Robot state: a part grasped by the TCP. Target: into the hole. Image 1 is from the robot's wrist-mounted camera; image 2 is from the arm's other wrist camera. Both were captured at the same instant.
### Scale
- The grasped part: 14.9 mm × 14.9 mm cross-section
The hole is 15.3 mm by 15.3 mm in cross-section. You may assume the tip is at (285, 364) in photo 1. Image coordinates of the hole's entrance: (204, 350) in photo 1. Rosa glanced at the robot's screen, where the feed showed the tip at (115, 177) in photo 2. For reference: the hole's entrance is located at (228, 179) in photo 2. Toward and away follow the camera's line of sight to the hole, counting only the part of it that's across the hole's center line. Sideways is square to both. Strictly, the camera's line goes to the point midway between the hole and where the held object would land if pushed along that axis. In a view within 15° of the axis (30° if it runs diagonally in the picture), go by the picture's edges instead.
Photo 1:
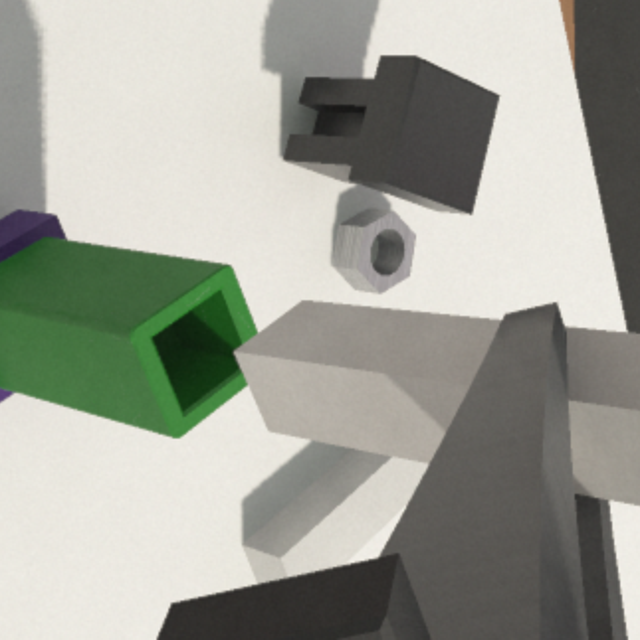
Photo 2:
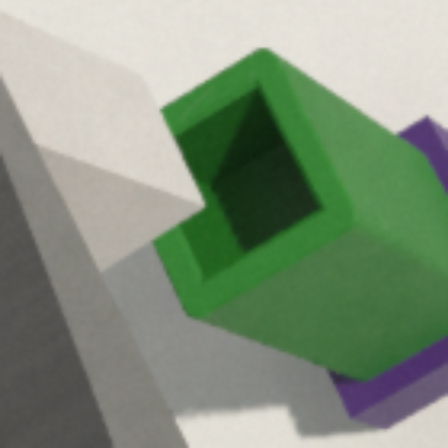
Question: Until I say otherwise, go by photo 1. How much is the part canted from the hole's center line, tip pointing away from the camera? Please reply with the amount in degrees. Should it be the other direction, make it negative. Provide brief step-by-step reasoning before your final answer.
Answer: If it were straight, the part would be seen about 41° from end-on
It's seen about 39° from end-on
Its rear end leans 41 - 39 = 2° closer to the camera, so its tip points farther from the camera
=> 2
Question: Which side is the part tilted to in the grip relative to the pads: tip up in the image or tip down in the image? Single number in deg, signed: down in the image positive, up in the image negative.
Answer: 3
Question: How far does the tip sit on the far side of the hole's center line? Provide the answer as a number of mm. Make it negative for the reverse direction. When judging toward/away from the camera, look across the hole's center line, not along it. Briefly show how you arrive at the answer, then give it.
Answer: Photo 1: tip at (285, 364), hole at (204, 350)
Photo 2: tip at (115, 177), hole at (228, 179)
Let g be the gap along the axis, d the offset away from photo 1's camera, and s the offset downward in photo 1
s ≈ -0.5 mm
In photo 1 it looks 12.9 mm out along the axis: 0.61 g + 0.79 d = 12.9
In photo 2 it looks 5.0 mm across the axis (down is positive): -0.98 d - 0.19 s = 5.0
Solving: g = 27.6 mm, d = -5.0 mm
=> -5.0
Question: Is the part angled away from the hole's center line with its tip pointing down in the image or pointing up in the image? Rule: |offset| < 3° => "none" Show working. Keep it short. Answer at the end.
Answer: Tip at (285, 364)
50 mm back along its center line: (515, 399)
If it were straight, that would be at (521, 415)
The difference has a component of 14.7 px up in the image
At about 7.56 px/mm, that's 14.7 / 7.56 = 1.9 mm
Its rear end leans asin(1.9 / 50) = 2° that way, so its tip points down in the image
=> none
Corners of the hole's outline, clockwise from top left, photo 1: (153, 337), (223, 289), (251, 362), (185, 412)
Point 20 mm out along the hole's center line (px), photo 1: (277, 366)
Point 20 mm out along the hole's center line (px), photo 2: (161, 144)
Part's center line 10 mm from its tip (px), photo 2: (70, 160)
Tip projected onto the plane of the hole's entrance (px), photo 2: (213, 223)
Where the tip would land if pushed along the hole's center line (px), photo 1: (182, 342)
